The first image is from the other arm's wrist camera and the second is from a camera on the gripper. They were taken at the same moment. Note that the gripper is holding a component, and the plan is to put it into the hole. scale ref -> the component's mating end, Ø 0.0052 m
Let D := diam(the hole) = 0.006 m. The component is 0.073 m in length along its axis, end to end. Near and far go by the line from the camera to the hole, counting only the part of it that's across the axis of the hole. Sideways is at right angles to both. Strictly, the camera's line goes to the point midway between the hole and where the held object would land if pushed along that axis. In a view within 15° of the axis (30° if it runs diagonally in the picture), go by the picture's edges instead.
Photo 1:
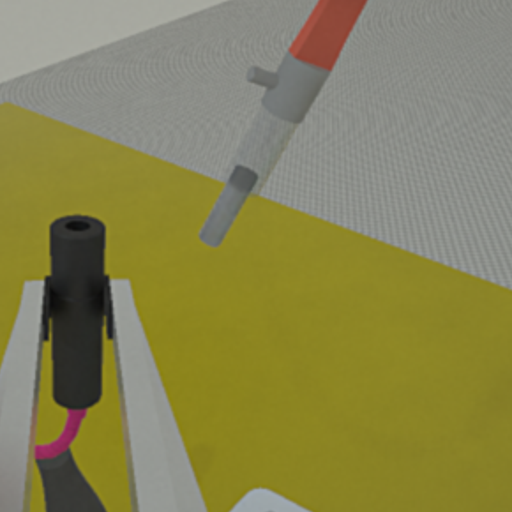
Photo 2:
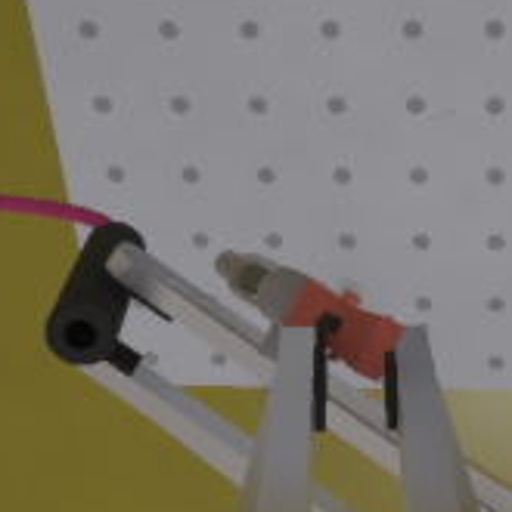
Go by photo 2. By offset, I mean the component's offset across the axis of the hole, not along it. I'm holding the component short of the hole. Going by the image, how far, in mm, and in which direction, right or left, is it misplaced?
21 mm, right
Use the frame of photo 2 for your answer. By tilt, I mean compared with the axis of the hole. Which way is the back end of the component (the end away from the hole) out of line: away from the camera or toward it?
Toward it
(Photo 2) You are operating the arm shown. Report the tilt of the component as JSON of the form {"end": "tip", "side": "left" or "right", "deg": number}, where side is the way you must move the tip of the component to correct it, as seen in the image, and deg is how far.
{"end": "tip", "side": "right", "deg": 15}
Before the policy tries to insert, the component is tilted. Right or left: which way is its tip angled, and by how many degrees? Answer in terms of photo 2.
Left, 15 degrees
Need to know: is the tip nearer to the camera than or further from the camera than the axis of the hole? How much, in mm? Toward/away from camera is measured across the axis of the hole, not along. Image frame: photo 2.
nearer, 23 mm
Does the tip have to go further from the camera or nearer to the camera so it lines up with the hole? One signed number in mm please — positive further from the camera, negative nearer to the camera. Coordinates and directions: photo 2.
23
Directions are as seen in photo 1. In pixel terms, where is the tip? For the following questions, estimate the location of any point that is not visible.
(209, 239)
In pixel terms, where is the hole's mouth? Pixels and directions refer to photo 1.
(77, 225)
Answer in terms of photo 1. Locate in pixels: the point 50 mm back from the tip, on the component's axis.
(329, 25)
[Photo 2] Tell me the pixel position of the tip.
(228, 264)
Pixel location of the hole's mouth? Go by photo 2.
(80, 335)
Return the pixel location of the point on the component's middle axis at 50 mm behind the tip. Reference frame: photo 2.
(321, 316)
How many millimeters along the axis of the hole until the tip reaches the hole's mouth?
3 mm
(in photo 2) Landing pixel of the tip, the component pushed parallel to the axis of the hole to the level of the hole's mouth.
(229, 258)
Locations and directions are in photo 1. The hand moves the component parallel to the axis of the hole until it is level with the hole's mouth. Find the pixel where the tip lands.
(208, 251)
